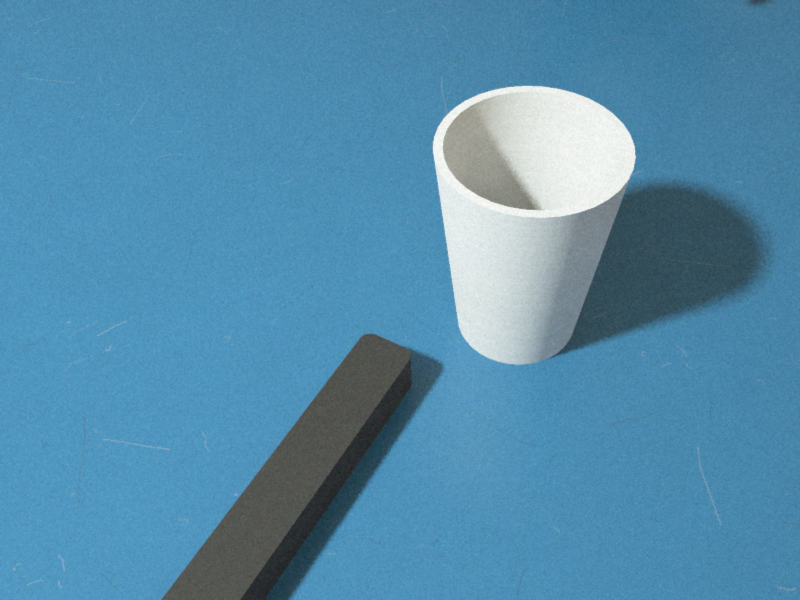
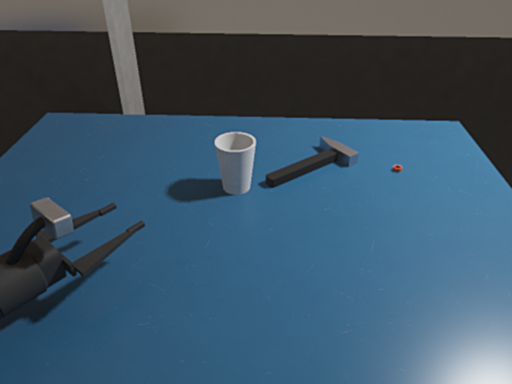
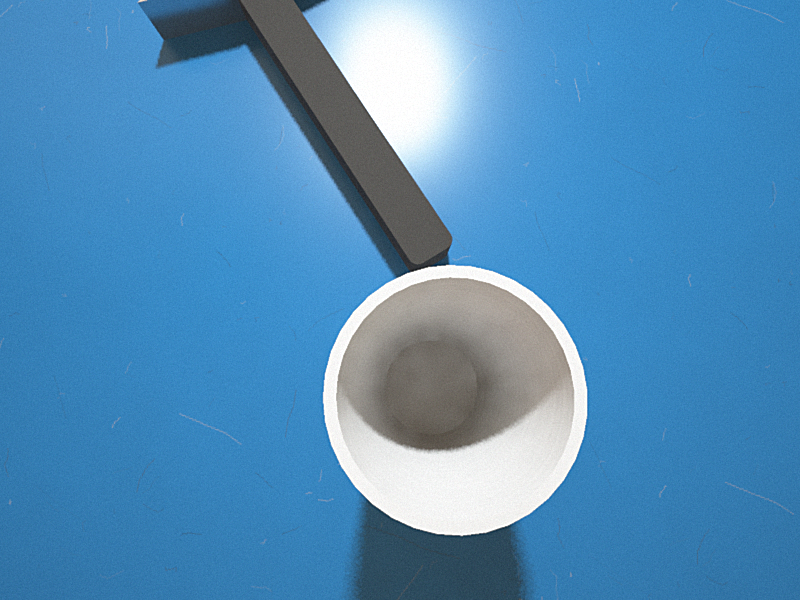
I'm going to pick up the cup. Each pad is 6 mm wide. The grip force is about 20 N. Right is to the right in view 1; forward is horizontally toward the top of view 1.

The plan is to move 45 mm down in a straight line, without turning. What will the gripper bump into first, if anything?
The table
